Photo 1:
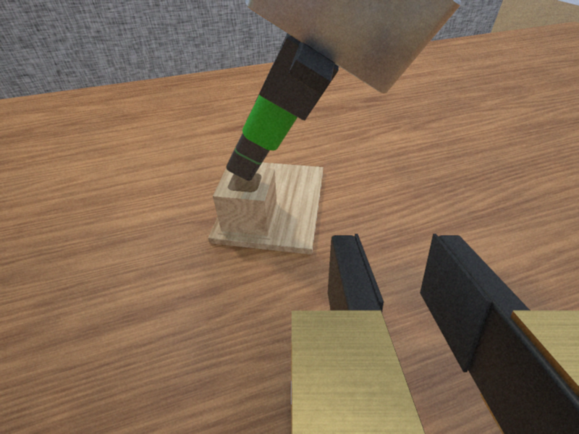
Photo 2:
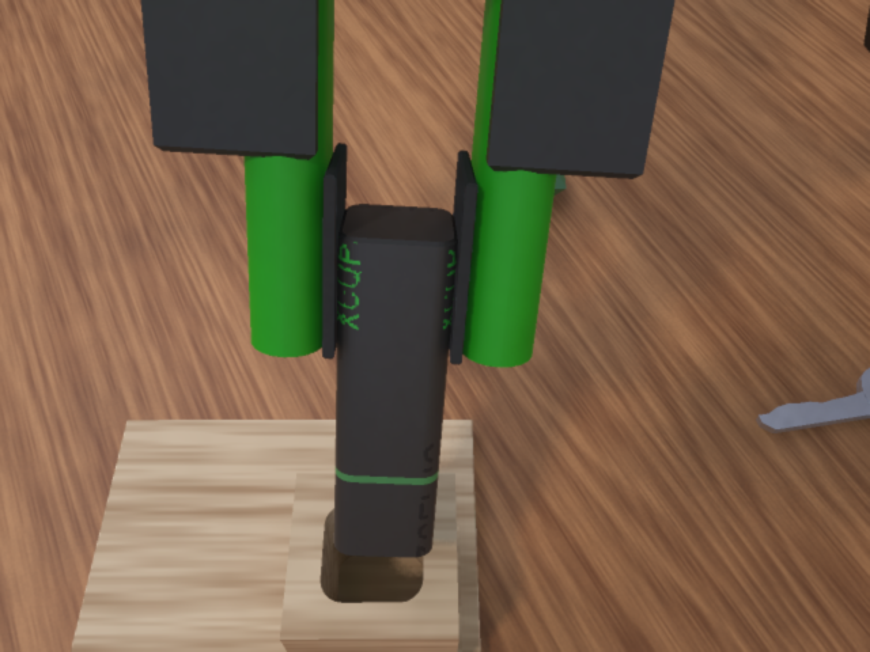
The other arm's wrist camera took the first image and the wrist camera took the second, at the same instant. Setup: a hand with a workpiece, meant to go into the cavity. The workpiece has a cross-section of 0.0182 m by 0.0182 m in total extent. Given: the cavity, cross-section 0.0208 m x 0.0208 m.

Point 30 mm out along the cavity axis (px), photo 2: (363, 492)

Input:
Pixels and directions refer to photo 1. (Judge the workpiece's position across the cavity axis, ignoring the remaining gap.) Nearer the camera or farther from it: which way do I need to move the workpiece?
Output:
Farther from it.
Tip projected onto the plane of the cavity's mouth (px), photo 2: (387, 551)

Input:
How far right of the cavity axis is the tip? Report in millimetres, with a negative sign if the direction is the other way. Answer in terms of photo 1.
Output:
-1.0

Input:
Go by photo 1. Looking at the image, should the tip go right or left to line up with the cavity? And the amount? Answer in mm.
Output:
Right, 1.0 mm
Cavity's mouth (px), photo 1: (245, 181)
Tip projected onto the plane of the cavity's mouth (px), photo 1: (243, 184)
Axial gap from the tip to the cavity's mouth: 14.2 mm
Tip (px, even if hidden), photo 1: (241, 167)
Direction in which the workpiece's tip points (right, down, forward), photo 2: [-0.07, 0.90, 0.43]
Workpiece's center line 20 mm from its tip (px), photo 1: (253, 146)

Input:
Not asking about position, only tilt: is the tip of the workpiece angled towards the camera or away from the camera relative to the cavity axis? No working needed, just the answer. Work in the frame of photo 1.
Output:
Away

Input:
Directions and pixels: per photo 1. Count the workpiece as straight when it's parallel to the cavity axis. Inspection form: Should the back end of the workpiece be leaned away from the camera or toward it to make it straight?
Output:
The back end should be leaned 14° away from the camera.

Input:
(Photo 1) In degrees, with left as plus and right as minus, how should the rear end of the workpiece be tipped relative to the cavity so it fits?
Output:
+26°
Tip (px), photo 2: (384, 525)
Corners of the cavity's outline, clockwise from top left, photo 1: (234, 171), (263, 173), (256, 192), (225, 190)
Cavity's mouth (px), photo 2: (372, 551)
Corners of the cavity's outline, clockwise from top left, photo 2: (325, 503), (423, 503), (423, 602), (318, 602)
